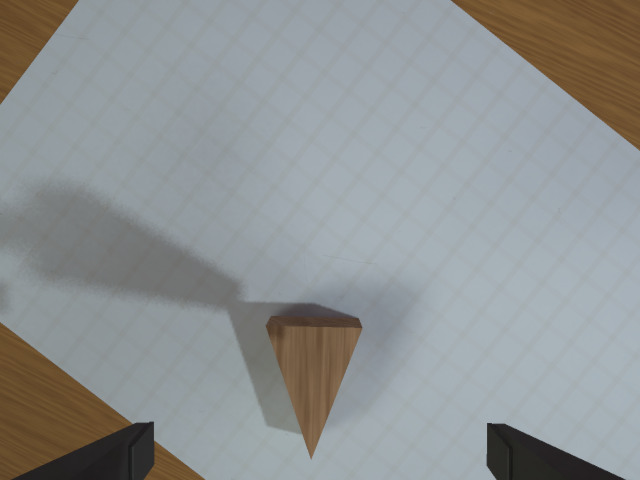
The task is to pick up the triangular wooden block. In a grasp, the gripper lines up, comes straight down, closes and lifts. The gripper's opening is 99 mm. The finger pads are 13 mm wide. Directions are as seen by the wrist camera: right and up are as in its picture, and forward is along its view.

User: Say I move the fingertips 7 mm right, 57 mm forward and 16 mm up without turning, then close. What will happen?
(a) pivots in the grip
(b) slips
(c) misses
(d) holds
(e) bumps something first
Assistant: c

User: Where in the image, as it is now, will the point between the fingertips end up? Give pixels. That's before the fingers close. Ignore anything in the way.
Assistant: (337, 344)

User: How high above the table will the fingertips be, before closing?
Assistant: 33 mm
